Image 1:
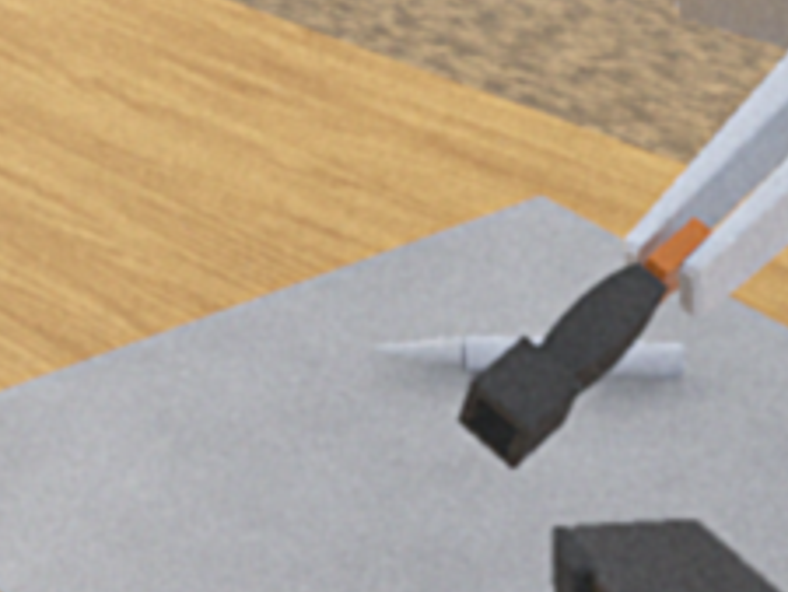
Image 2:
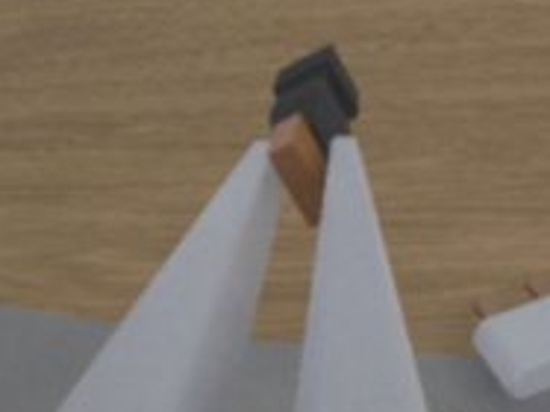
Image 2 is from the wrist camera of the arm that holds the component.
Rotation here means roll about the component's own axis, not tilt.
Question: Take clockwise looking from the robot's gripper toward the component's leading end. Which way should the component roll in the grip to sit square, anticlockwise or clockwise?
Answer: Clockwise
